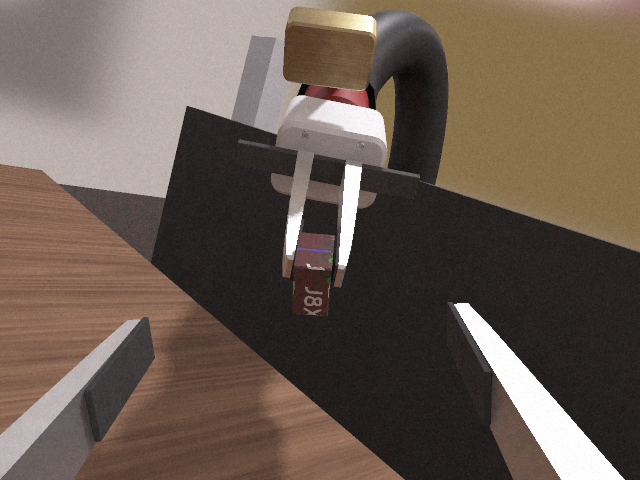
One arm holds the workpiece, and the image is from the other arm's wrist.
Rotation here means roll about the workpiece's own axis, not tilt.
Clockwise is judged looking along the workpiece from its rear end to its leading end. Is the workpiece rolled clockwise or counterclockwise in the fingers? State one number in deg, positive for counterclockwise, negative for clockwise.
-7
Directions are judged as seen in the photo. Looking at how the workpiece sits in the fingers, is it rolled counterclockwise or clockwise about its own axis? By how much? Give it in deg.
Counterclockwise, 7 degrees
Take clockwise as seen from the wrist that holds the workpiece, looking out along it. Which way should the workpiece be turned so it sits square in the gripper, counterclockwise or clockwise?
Counterclockwise
